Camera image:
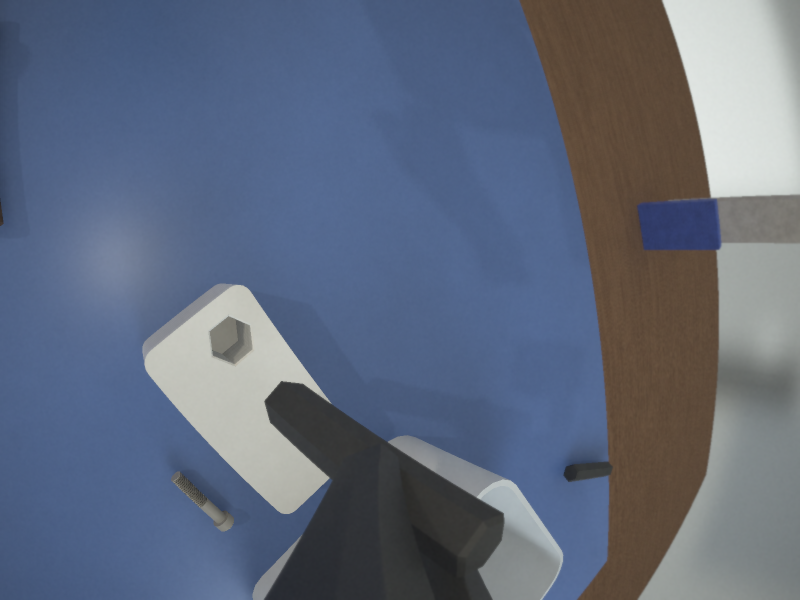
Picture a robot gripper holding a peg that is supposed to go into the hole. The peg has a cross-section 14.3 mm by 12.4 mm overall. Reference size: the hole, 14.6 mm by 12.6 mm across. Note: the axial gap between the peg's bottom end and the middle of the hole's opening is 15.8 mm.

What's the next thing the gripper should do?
Tilt the peg's tail end 7.2° to the left and 9.7° toward the top of the picture, pivoting on its tip. Turn it 9.5° clockwise, as seen from its tail end. Shift the peg 10.2 mm to the left and 15.7 mm toward the top of the picture. Then guide it straight in.
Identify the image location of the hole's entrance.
(231, 340)
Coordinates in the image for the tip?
(284, 401)
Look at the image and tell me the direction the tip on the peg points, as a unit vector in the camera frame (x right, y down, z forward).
[-0.68, -0.22, 0.70]
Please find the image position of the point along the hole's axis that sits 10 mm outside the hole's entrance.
(240, 345)
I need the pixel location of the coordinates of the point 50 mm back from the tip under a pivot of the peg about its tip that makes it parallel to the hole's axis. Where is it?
(386, 471)
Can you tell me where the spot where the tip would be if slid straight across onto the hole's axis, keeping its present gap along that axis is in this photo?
(245, 349)
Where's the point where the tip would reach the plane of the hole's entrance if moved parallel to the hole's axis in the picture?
(266, 388)
